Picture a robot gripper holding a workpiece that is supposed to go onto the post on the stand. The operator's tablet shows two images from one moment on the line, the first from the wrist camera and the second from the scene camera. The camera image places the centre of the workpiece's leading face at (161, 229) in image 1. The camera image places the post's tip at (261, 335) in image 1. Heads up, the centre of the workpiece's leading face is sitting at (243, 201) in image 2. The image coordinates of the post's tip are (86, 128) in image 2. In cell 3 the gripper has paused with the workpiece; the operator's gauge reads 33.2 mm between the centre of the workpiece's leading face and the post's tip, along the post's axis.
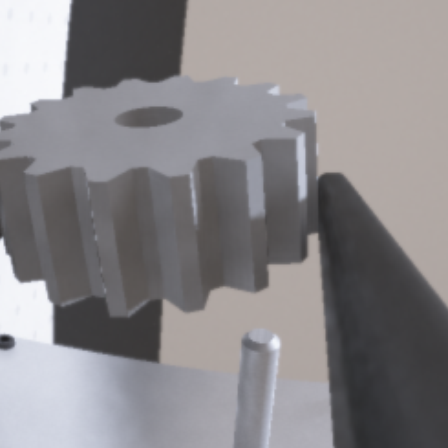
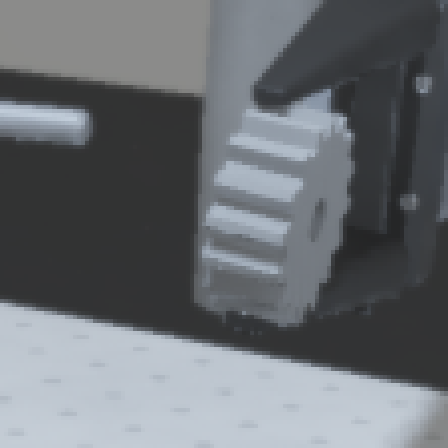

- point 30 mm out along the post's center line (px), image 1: (273, 208)
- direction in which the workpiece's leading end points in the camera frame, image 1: [0.04, 0.97, 0.24]
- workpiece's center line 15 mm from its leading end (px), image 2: (300, 216)
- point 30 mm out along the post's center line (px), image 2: (203, 140)
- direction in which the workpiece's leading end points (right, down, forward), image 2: [-0.93, -0.18, 0.31]
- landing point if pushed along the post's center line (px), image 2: (118, 187)
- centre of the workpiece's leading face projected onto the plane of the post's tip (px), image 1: (159, 384)

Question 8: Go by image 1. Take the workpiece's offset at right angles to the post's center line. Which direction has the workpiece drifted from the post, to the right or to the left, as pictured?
It has drifted to the left.

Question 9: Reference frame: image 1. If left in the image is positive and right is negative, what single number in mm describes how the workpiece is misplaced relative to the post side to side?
+19.6 mm

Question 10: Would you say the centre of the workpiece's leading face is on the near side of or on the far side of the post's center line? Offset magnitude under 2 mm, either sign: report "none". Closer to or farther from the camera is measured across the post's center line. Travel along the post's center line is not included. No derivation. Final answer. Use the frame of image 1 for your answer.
near side

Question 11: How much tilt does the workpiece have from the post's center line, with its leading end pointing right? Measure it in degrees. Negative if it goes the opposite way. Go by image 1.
8

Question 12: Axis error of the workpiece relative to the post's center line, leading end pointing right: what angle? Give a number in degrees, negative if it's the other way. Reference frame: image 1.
8
